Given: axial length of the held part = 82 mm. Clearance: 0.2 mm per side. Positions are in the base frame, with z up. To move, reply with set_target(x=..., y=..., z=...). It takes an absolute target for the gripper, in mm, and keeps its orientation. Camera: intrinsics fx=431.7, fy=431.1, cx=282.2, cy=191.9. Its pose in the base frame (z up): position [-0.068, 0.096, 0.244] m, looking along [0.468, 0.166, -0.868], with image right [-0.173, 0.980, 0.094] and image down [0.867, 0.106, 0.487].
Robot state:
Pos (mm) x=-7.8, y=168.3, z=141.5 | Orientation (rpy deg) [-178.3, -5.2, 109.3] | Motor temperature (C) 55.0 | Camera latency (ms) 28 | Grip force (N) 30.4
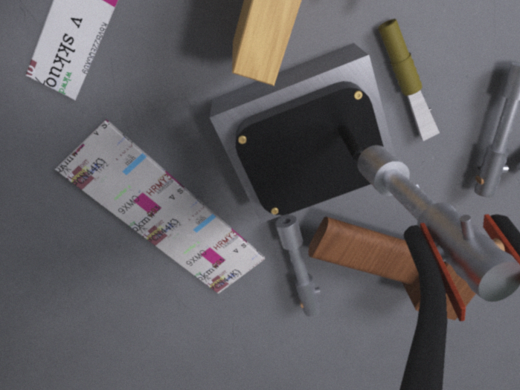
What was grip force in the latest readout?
30.4 N
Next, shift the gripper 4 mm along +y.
set_target(x=-7.8, y=172.3, z=141.5)
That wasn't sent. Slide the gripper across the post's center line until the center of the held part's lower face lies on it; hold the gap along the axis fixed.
set_target(x=-5.3, y=165.2, z=141.5)
